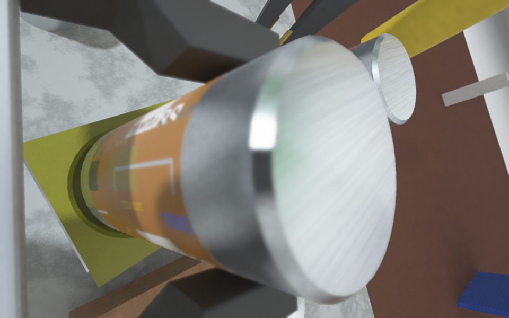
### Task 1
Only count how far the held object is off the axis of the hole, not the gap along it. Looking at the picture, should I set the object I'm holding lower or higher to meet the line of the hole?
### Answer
lower

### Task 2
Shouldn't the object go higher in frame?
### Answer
No

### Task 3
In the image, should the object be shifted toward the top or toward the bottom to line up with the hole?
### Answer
Toward the bottom

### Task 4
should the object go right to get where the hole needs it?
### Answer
no

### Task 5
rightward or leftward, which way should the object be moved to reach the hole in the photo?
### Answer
leftward

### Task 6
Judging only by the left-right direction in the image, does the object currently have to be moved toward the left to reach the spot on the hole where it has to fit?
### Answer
Yes

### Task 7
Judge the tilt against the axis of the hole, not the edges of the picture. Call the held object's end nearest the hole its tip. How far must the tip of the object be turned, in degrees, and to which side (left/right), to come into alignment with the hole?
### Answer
5 degrees, right
